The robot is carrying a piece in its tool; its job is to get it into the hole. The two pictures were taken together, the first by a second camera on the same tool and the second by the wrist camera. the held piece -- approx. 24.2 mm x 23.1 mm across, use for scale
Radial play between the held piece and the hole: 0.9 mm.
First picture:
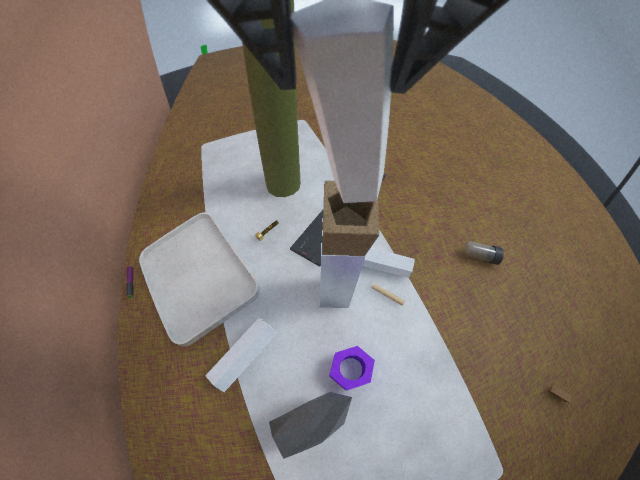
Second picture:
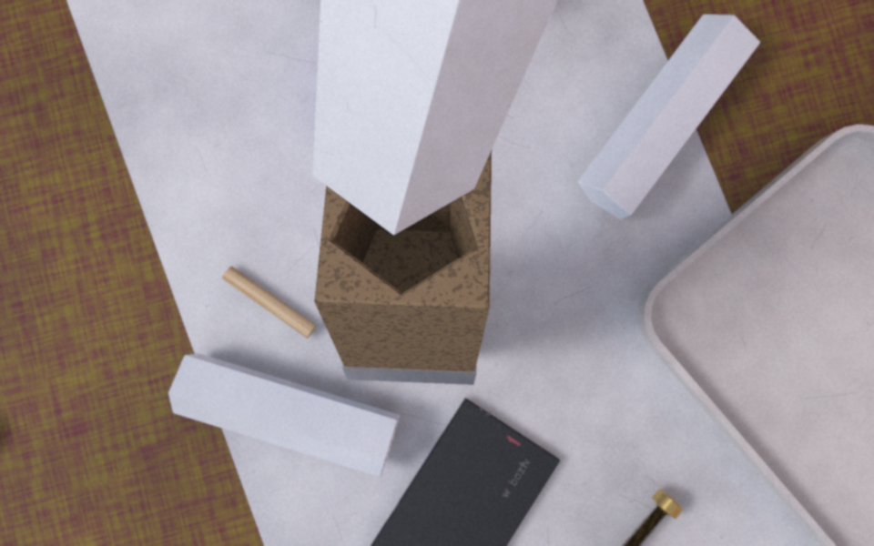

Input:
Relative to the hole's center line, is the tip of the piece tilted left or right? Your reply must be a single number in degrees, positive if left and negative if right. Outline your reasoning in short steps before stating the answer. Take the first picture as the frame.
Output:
Tip at [358, 182]
50 mm back along its center line: [352, 108]
If it were straight, that would be at [379, 103]
The difference has a component of 24.2 px left
At about 3.29 px/mm, that's 24.2 / 3.29 = 7.4 mm
Its tail end leans asin(7.4 / 50) = 9° that way, so its tip points right
So: -9

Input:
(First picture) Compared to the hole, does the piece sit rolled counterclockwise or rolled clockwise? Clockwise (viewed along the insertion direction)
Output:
Counterclockwise

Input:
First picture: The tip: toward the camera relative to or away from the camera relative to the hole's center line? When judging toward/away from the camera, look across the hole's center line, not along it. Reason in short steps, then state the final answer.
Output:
The first picture: tip at [358, 182], hole at [351, 206]
The second picture: tip at [394, 161], hole at [406, 220]
Let g be the gap along the axis, d the offset away from the first picture's camera, and s the offset to the right in the first picture
s ≈ 0.6 mm
In the first picture it looks 11.9 mm out along the axis: 0.43 g + 0.9 d = 11.9
In the second picture it looks 9.1 mm out along the axis: 0.42 g - 0.85 d + 0.33 s = 9.1
Solving: g = 24.4 mm, d = 1.6 mm
So: Away

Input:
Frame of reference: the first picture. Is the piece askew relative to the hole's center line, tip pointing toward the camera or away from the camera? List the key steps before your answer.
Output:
Tip at [358, 182]
50 mm back along its center line: [352, 108]
If it were straight, that would be at [379, 103]
The difference has a component of 9.6 px toward the camera
At about 2.1 px/mm, that's 9.6 / 2.1 = 4.6 mm
Its tail end leans asin(4.6 / 50) = 5° that way, so its tip points away from the camera
So: Away
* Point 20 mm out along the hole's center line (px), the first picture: [355, 189]
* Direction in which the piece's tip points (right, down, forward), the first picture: [0.17, 0.25, 0.95]
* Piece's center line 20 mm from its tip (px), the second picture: [414, 78]
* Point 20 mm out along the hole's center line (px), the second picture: [402, 167]
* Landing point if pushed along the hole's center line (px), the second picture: [401, 226]
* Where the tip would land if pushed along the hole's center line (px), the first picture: [352, 204]

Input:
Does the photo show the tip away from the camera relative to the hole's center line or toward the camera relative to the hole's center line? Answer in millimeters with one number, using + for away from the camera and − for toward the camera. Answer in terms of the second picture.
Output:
-1.2
